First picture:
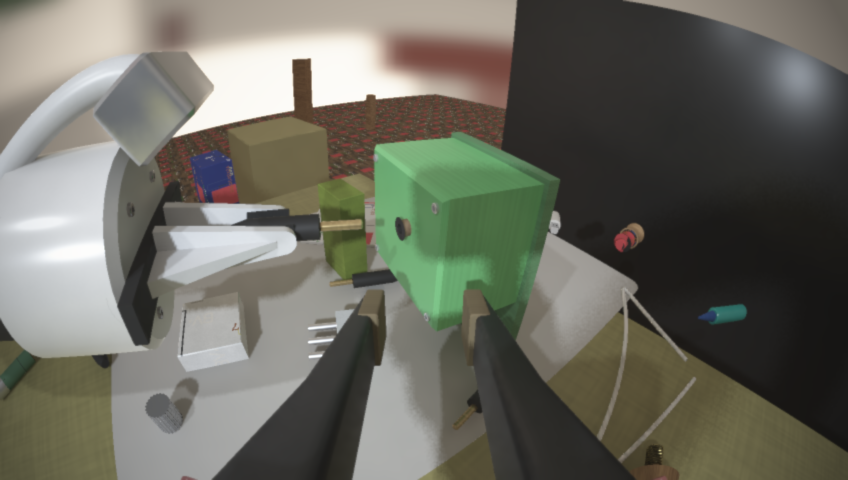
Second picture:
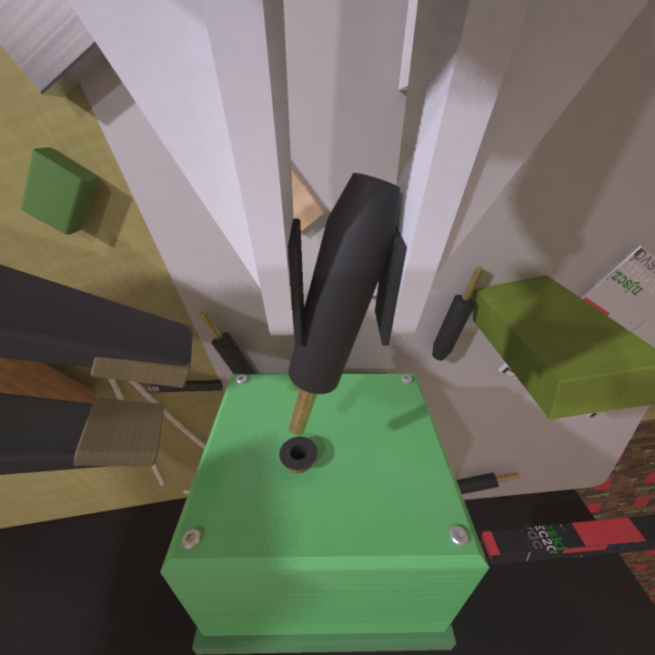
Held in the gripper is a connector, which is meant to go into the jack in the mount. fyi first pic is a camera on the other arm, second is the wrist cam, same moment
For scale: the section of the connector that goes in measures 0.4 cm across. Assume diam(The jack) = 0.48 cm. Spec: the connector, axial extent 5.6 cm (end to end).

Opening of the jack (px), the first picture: [399, 228]
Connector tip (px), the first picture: [362, 224]
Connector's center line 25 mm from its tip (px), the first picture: [302, 227]
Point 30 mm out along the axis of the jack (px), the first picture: [333, 242]
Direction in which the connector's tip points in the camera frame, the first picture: [0.97, -0.06, 0.22]
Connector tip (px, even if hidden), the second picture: [296, 429]
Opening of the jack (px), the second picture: [298, 452]
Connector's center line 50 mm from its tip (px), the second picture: [363, 221]
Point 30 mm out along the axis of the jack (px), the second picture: [293, 371]
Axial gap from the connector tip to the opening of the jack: 17 mm
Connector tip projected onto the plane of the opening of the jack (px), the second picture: [299, 471]
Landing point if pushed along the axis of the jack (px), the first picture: [399, 216]
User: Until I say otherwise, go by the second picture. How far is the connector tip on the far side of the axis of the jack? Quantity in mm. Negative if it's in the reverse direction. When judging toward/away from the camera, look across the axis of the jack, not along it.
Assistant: -6
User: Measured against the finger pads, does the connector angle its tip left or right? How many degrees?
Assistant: Left, 14°
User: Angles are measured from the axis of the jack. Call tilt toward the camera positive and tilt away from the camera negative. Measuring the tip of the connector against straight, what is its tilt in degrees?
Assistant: -3°
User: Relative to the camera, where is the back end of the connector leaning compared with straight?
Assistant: Toward the camera
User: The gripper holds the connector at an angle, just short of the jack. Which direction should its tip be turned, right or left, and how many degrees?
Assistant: Right, 14 degrees
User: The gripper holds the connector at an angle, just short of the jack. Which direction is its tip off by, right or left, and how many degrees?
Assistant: Left, 14 degrees
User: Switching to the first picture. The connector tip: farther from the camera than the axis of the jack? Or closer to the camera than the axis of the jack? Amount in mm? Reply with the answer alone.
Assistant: Closer, 3 mm
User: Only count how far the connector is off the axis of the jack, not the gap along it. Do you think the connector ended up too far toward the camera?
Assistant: Yes
